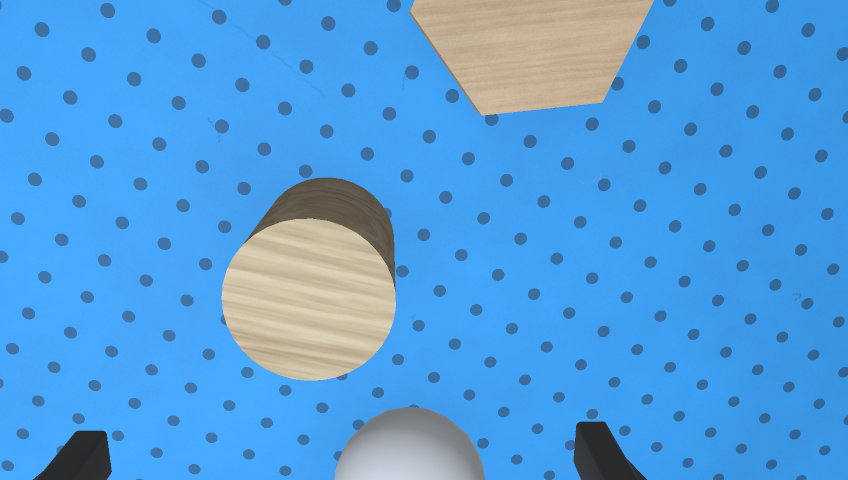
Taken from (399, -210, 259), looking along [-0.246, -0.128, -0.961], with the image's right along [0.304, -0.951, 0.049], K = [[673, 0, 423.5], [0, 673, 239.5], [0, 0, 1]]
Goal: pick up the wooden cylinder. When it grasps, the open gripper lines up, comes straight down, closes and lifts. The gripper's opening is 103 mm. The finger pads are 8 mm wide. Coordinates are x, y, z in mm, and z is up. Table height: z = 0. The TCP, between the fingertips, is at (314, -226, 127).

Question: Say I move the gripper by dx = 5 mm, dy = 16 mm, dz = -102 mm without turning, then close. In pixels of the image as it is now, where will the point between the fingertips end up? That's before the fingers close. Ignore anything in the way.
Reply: (324, 264)

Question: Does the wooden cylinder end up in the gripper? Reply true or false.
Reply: true
